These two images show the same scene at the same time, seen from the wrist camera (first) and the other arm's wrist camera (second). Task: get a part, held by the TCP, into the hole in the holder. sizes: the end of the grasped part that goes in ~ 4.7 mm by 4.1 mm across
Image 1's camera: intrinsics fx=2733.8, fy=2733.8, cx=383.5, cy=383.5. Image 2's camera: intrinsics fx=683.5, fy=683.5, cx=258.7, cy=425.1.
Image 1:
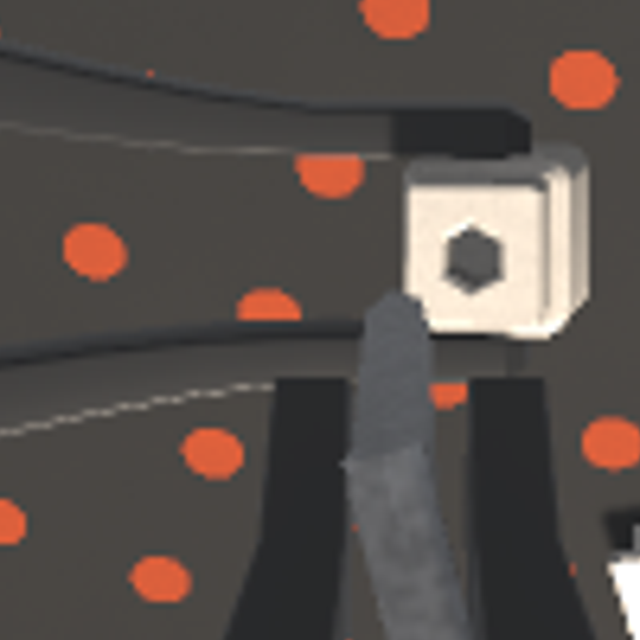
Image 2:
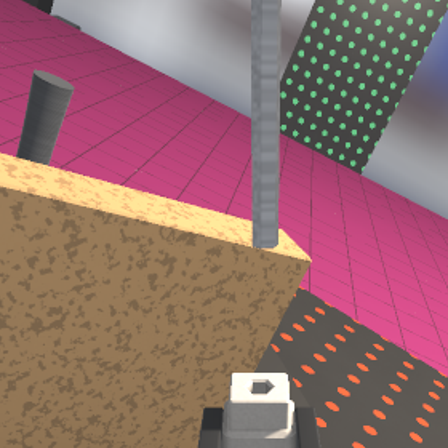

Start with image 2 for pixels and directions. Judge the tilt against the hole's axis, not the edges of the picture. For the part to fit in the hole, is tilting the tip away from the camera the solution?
Yes
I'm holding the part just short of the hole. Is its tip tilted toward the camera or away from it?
Toward the camera.
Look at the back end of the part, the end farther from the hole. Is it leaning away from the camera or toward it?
Away
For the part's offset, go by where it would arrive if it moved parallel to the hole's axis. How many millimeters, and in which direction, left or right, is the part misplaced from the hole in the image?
1.0 mm, right
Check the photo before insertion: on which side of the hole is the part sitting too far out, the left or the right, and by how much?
The right, 1.0 mm
